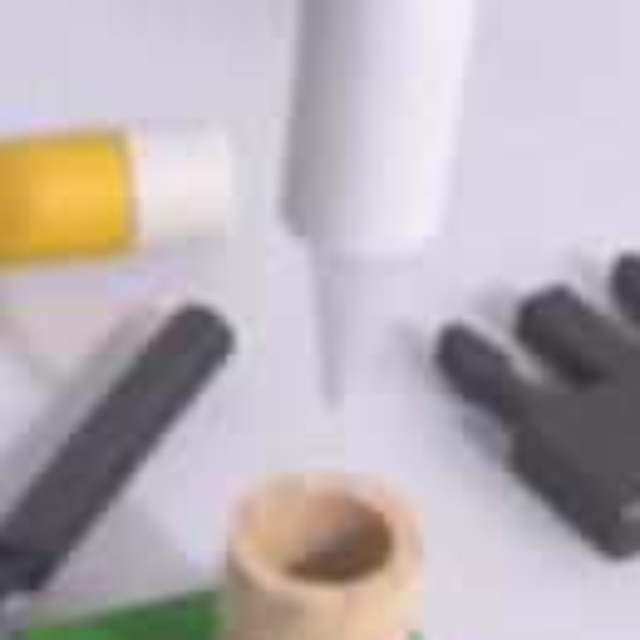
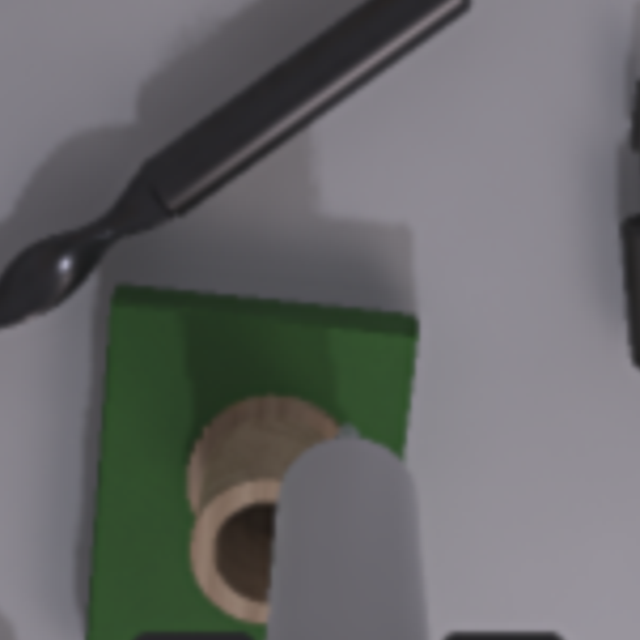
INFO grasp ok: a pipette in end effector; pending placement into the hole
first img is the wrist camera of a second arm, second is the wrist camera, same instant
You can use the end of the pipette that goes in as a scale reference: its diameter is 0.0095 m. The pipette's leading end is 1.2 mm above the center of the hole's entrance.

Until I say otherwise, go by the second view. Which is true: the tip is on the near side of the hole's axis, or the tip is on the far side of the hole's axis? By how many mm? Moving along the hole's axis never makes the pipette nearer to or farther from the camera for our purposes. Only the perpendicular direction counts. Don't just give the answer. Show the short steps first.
The second view: tip at [347, 431], hole at [267, 552]
The first view: tip at [334, 400], hole at [325, 537]
Let g be the gap along the axis, d the offset away from the second view's camera, and s the offset to the right in the second view
s ≈ 8.7 mm
In the second view it looks -14.7 mm out along the axis: 0.39 g + 0.92 d - 0.04 s = -14.7
In the first view it looks 13.2 mm out along the axis: 0.74 g - 0.58 d + 0.35 s = 13.2
Solving: g = 1.1 mm, d = -16.1 mm
=> near side, 16.1 mm
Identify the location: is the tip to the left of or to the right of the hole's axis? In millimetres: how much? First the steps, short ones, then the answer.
Tip at [347, 431], hole at [267, 552]
Gap along the axis ≈ 1.2 mm
Pushed straight in, it lands at [347, 428]
Its miss has a component of 73.8 px right
Scale that way ≈ 8.49 px/mm
Offset = 73.8 / 8.49 = 8.7 mm
=> right, 8.7 mm
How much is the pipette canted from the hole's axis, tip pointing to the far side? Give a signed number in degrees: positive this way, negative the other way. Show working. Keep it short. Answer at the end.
Tip at [347, 431]
50 mm back along its center line: [348, 609]
If it were straight, that would be at [347, 609]
The difference has a component of 0.1 px to the near side
At about 9.81 px/mm, that's 0.1 / 9.81 = 0.0 mm
Its tail end leans asin(0.0 / 50) = 0° that way
=> 0
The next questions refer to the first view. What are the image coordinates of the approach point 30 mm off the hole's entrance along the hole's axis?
[358, 283]
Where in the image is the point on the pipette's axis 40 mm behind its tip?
[379, 53]
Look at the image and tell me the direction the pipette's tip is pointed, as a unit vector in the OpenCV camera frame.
[0.00, 0.70, 0.71]
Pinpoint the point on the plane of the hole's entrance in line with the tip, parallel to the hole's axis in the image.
[332, 410]
